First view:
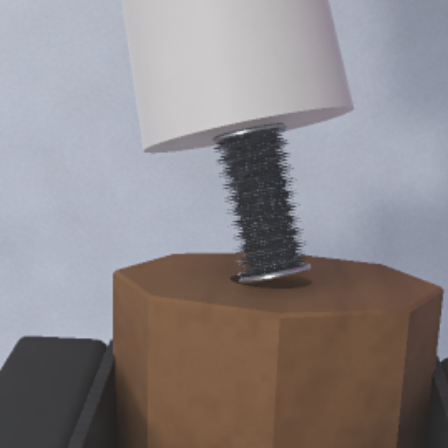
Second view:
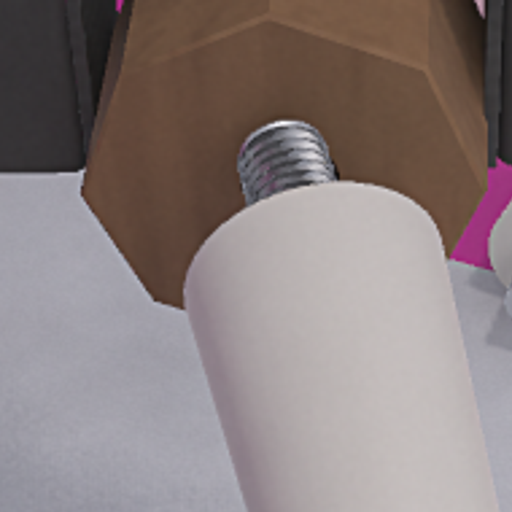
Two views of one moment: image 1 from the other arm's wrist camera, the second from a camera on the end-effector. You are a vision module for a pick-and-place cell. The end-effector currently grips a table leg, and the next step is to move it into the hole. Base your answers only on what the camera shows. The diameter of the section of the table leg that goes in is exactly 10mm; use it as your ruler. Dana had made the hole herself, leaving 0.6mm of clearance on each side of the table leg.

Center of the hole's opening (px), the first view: (271, 280)
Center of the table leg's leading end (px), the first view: (276, 276)
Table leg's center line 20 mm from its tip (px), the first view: (246, 120)
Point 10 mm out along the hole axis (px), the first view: (274, 205)
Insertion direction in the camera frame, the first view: [-0.05, 0.93, 0.36]
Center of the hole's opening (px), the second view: (289, 180)
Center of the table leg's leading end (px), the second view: (280, 151)
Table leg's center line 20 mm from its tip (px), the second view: (316, 288)
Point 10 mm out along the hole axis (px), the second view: (283, 240)
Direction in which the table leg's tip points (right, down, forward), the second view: [-0.16, -0.84, 0.51]
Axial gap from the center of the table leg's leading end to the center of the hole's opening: 1.5 mm
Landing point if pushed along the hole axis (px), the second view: (281, 142)
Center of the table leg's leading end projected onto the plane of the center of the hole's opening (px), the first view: (275, 287)
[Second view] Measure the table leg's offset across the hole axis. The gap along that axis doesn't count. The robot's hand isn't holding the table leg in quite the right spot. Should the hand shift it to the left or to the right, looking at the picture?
It should shift it to the right.
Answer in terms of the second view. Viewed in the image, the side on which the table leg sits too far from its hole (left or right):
Left
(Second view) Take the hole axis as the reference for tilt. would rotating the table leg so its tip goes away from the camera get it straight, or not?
yes
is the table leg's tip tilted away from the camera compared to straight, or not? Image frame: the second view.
no
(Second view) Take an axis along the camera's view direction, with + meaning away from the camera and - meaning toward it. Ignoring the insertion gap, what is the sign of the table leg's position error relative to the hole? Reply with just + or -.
-
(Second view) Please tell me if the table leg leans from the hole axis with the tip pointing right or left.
Left
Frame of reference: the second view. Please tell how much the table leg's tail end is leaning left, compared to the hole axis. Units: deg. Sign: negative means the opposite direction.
-15
